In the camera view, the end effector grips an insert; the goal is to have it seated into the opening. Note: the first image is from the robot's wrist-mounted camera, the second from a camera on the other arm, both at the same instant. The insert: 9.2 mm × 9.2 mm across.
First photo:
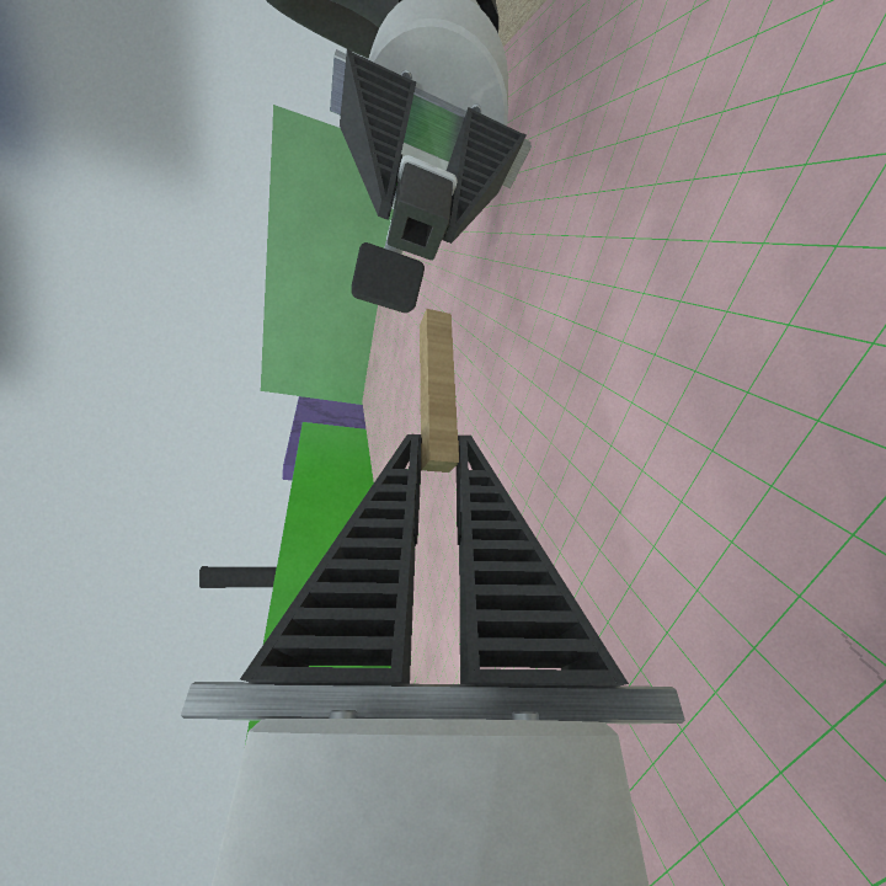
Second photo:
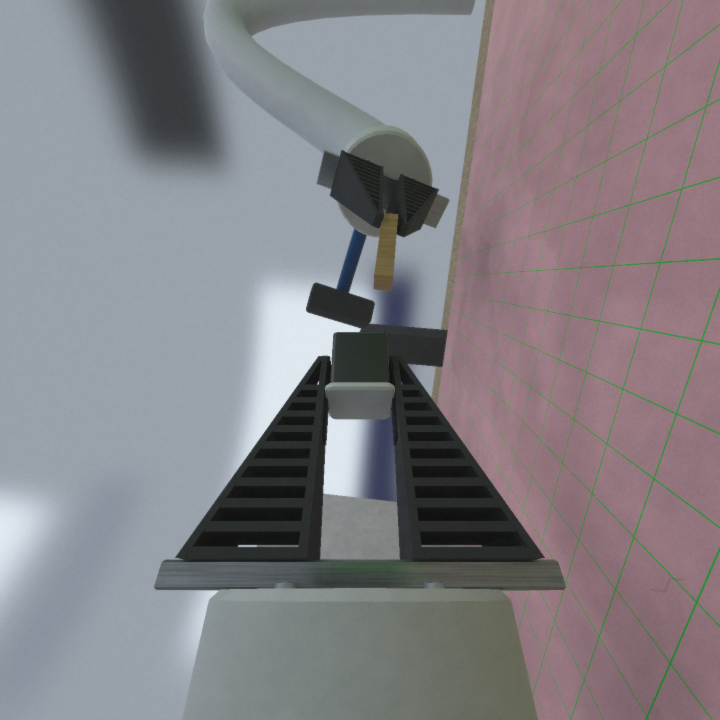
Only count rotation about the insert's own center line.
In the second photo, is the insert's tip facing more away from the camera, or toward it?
Toward
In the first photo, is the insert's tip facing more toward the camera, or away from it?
Away
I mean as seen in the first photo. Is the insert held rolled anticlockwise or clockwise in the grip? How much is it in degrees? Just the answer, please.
Clockwise, 18.1 deg
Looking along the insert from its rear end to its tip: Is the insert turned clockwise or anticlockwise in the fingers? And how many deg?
Clockwise, 18.1 deg
